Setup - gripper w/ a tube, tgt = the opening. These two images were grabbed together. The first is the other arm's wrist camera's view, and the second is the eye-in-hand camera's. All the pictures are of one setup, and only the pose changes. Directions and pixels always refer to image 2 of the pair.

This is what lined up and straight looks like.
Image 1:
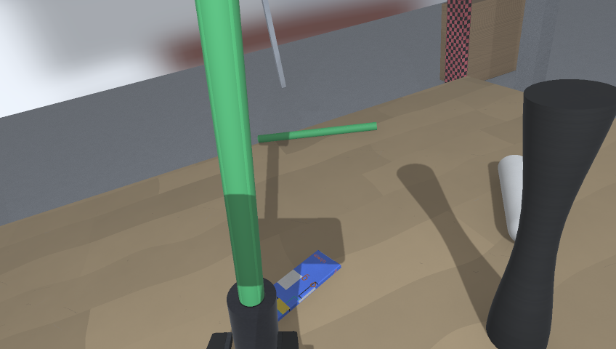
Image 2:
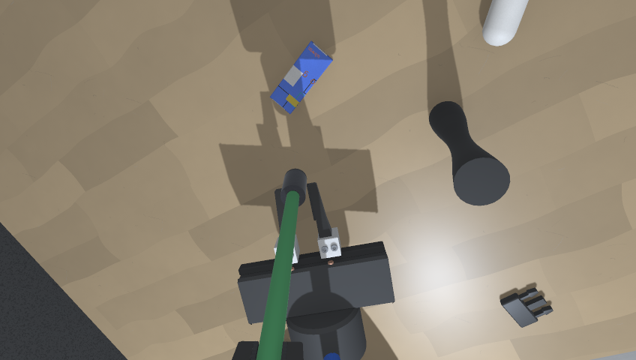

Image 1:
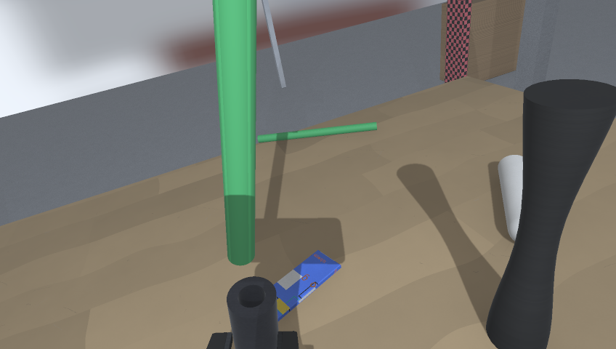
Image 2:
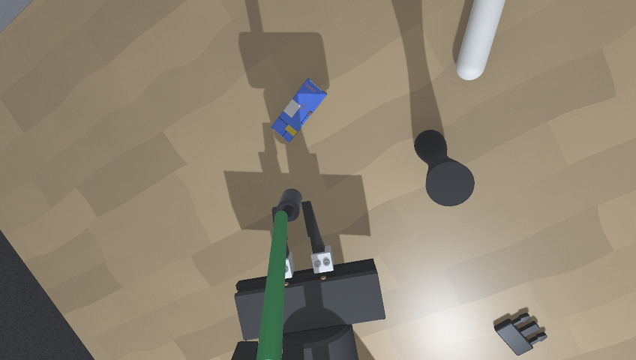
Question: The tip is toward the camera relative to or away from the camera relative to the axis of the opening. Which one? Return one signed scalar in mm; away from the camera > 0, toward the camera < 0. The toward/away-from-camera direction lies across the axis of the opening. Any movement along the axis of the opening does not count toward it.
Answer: -1.2
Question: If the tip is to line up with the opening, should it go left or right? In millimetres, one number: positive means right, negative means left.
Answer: 3.7
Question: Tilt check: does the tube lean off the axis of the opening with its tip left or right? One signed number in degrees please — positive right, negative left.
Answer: -5
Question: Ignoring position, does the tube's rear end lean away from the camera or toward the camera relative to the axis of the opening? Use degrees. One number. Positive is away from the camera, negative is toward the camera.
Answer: 0
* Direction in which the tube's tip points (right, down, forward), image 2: [-0.06, -0.28, 0.96]
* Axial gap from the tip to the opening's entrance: 19.4 mm

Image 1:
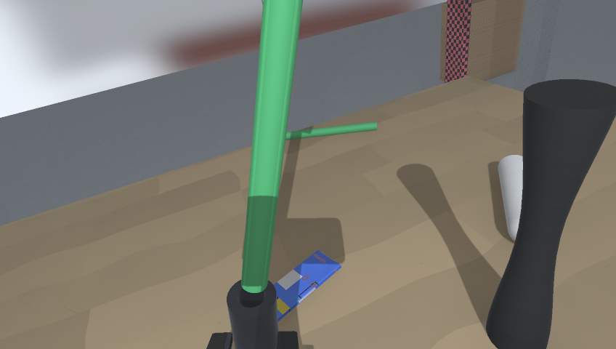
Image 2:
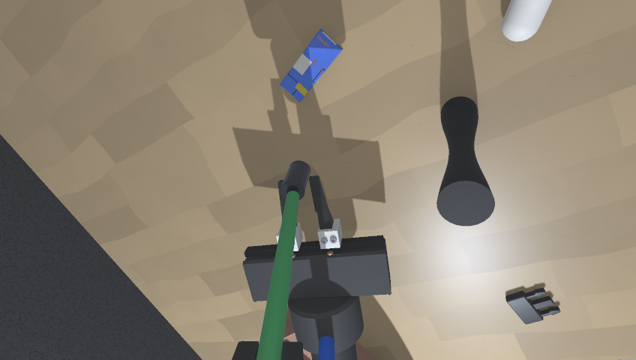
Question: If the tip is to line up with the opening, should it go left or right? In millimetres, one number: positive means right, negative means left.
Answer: -1.6
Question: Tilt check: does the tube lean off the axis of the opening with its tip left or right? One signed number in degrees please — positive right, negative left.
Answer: -4
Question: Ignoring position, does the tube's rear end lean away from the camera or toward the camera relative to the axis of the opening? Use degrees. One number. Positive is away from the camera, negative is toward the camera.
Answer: -8
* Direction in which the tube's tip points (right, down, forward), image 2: [0.00, -0.40, 0.92]
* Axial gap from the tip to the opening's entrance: 7.9 mm

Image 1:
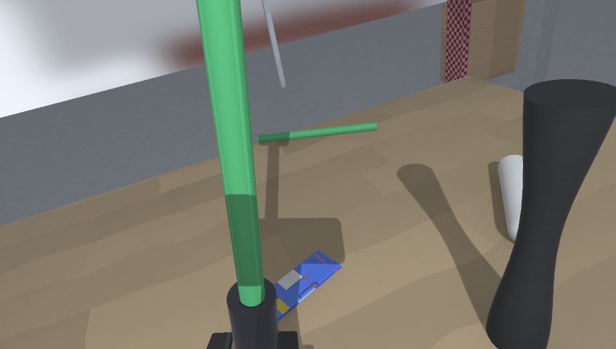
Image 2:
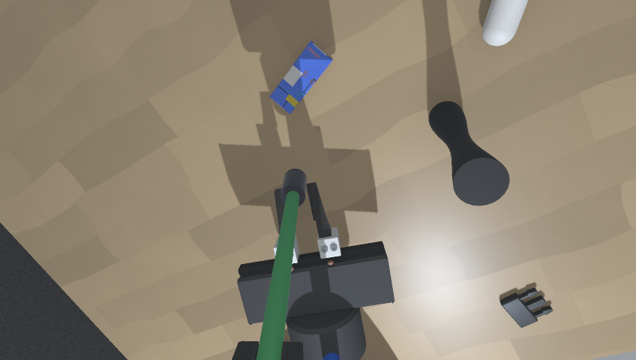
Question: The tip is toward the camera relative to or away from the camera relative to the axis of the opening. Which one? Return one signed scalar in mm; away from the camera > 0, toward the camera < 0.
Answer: -0.1
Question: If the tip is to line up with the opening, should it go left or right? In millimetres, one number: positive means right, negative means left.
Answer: -0.3
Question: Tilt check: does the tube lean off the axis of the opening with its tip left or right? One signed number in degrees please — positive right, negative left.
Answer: 0
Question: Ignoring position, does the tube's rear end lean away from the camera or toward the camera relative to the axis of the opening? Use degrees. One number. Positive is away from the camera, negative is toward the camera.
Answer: 0
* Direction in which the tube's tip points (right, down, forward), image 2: [0.00, -0.40, 0.92]
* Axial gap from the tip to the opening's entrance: 0.1 mm

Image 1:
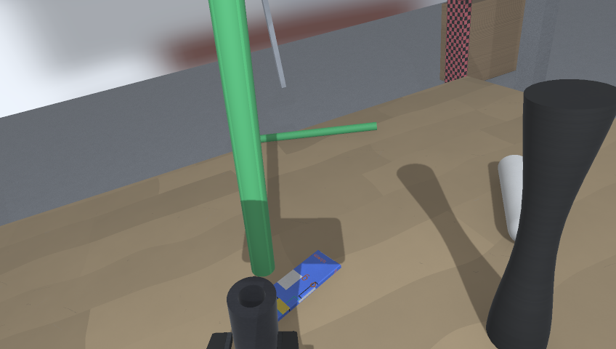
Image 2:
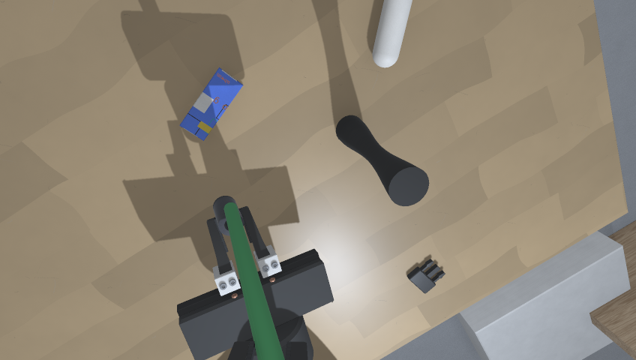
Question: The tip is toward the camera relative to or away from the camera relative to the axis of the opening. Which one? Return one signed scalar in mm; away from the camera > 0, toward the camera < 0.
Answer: -13.6
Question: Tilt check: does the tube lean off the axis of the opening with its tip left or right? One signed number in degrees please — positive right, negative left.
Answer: 3
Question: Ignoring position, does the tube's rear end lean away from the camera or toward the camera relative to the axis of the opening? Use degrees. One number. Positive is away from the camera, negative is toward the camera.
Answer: -3
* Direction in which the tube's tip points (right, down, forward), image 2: [-0.32, -0.33, 0.88]
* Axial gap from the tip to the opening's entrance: 0.5 mm

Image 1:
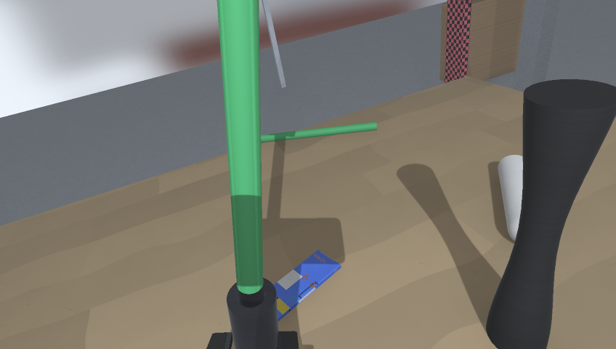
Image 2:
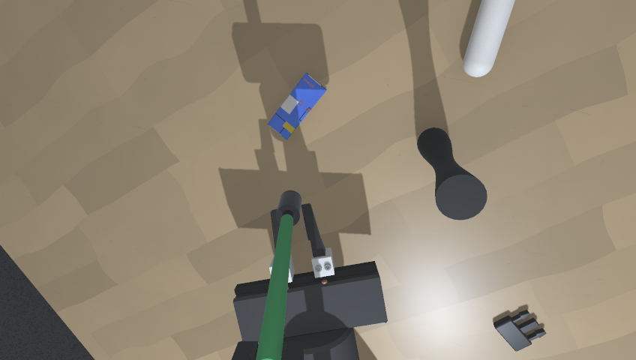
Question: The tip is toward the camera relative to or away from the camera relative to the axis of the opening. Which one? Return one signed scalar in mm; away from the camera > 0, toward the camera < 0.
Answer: 0.2
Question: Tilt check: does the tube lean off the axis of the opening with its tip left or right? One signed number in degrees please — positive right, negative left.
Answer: -1
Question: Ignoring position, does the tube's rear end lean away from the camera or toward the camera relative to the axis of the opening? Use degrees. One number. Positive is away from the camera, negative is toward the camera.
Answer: -3
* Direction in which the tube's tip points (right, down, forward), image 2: [-0.03, -0.26, 0.96]
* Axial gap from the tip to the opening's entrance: 7.4 mm
